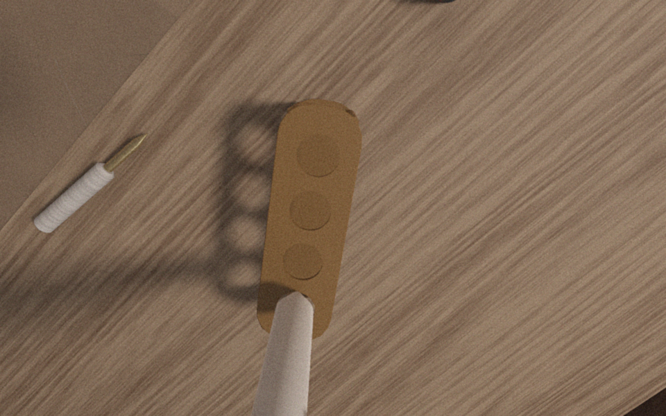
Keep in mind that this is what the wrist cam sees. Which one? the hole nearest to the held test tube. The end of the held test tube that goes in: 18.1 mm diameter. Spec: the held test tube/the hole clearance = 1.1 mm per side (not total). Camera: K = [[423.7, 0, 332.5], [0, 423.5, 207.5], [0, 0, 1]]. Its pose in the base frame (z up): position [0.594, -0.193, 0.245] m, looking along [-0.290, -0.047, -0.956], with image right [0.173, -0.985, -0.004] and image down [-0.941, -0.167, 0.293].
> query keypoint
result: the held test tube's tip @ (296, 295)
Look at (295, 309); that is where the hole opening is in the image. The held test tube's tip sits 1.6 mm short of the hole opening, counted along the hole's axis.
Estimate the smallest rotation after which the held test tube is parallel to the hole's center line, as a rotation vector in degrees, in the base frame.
[-1, 0, 0]
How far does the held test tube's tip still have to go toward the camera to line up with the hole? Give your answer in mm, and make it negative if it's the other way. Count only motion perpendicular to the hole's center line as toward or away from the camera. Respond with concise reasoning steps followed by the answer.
Tip at (296, 295), hole at (295, 309)
Gap along the axis ≈ 1.6 mm
Pushed straight in, it lands at (297, 293)
Its miss has a component of 15.7 px toward the camera
Scale that way ≈ 1.71 px/mm
Offset = 15.7 / 1.71 = 9.2 mm
Final answer: -9.2
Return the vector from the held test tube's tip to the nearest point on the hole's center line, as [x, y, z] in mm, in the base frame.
[-9.1, -0.5, 0.0]
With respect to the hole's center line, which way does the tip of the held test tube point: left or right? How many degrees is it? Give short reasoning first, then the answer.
Tip at (296, 295)
50 mm back along its center line: (287, 356)
If it were straight, that would be at (286, 356)
The difference has a component of 1.7 px right
At about 2.51 px/mm, that's 1.7 / 2.51 = 0.7 mm
Its back end leans asin(0.7 / 50) = 1° that way, so its tip points left
Final answer: 1° left
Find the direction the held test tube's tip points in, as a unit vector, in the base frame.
[0.00, 0.01, -1.00]
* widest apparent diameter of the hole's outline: 39 px
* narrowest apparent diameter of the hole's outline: 34 px
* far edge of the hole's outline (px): (292, 326)
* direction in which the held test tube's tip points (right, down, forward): [-0.01, -0.29, 0.96]
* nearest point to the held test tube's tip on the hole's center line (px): (295, 311)
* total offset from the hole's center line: 9.2 mm
